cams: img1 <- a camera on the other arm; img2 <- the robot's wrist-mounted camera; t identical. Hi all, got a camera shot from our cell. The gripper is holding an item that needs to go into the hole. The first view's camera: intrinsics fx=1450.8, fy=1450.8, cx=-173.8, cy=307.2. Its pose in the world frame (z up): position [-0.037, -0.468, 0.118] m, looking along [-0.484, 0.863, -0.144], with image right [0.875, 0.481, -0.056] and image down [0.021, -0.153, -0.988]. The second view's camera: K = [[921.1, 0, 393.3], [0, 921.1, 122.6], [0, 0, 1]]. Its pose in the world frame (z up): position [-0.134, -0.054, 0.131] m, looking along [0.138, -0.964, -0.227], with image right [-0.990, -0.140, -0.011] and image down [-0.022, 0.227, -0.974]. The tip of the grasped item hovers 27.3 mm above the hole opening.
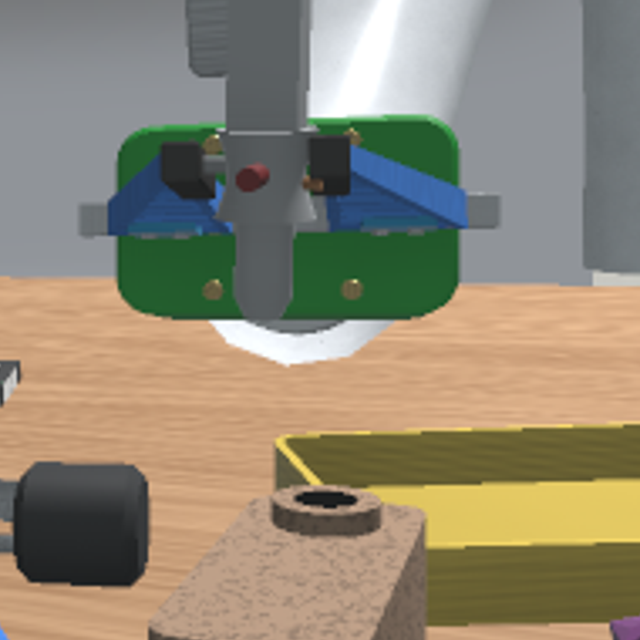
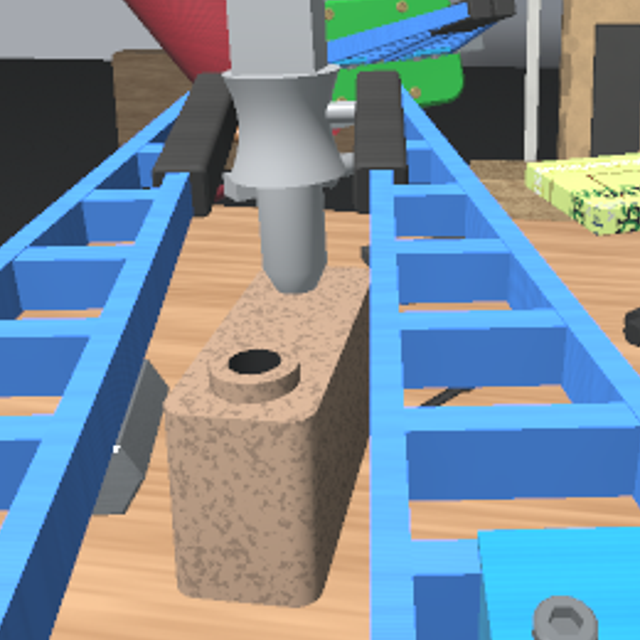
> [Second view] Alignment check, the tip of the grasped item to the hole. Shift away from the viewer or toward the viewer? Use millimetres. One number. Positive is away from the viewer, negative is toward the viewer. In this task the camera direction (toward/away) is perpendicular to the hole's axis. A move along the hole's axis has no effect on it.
28.5
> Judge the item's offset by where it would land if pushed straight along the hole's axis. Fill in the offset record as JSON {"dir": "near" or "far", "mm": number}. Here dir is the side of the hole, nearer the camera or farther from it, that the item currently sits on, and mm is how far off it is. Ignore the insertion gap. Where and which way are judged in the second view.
{"dir": "near", "mm": 28.5}
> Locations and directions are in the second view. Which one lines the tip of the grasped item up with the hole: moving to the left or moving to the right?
left
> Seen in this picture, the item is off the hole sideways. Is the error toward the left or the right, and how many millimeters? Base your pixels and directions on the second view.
Toward the right, 8.1 mm
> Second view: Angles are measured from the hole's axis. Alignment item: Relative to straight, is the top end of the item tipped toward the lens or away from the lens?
The top end is tipped 3° away from the lens.
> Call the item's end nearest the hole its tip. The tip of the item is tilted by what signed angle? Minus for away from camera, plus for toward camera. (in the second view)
+3°
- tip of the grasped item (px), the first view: (262, 317)
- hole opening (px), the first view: (325, 499)
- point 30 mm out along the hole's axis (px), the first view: (324, 327)
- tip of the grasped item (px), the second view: (296, 286)
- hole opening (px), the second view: (254, 361)
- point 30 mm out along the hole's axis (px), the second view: (247, 218)
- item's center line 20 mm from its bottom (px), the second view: (288, 168)
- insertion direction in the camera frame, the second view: [0.01, 0.97, 0.23]
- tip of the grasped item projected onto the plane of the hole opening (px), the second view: (302, 436)
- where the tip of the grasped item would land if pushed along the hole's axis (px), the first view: (264, 457)
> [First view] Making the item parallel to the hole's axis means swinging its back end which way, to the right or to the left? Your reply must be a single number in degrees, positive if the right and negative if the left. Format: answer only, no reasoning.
-2
